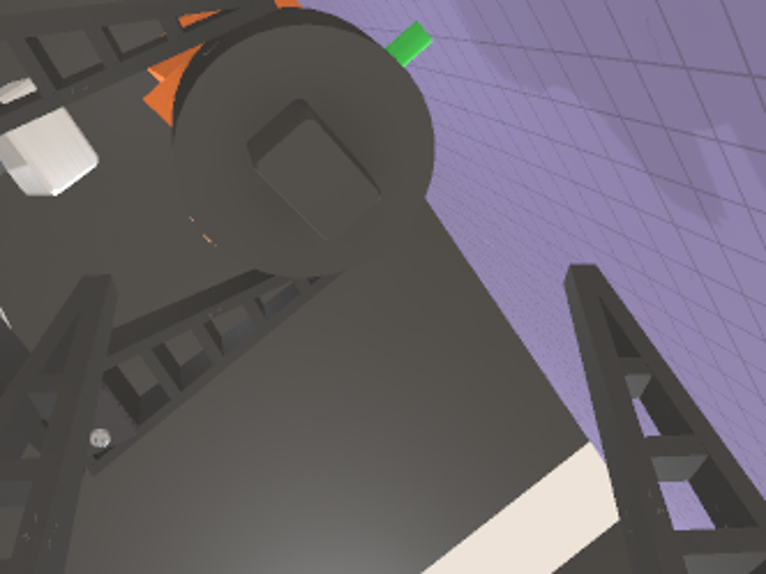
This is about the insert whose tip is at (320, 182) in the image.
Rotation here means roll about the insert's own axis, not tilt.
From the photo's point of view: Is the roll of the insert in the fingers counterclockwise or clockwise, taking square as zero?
Counterclockwise
